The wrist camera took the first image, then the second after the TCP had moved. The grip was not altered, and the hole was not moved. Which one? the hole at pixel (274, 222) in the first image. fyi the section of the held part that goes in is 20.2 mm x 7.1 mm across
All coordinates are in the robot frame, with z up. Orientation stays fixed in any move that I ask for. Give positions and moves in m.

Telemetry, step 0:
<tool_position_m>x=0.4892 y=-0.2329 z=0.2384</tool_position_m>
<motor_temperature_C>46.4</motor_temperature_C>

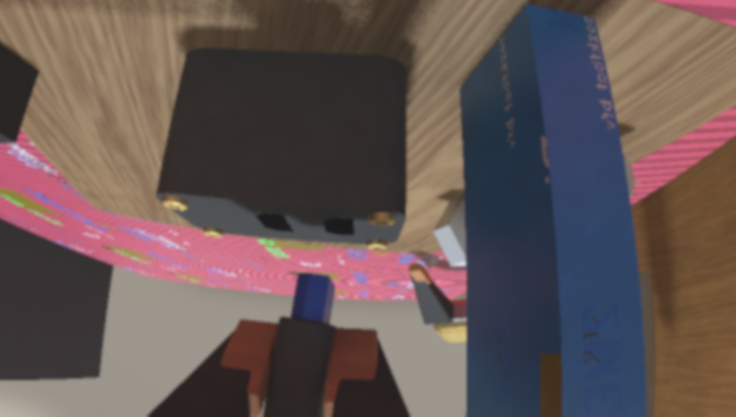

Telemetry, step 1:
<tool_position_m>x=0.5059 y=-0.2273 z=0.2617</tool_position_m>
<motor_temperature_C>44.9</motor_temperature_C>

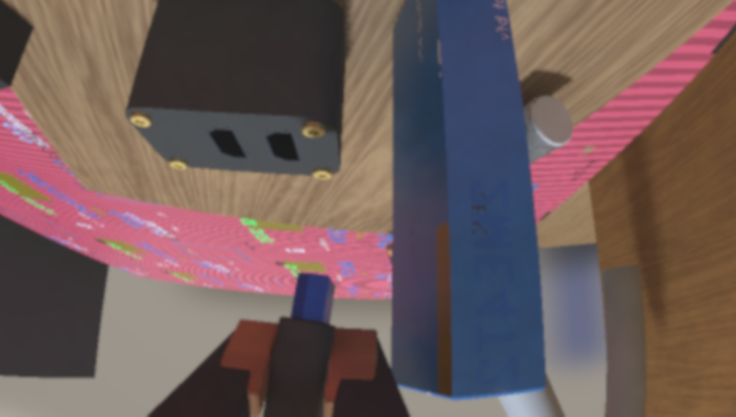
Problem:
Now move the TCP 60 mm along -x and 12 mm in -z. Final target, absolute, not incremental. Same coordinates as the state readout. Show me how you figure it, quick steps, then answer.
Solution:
Now at x=0.5059 y=-0.2273 z=0.2617
Move by x=-0.0600 y=0.0000 z=-0.0120
x: 0.5059 - 0.0600 = 0.4459
y: -0.2273 + 0.0000 = -0.2273
z: 0.2617 - 0.0120 = 0.2497
=> x=0.4459 y=-0.2273 z=0.2497
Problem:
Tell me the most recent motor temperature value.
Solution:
44.9 C
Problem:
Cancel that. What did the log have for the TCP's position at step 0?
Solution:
x=0.4892 y=-0.2329 z=0.2384
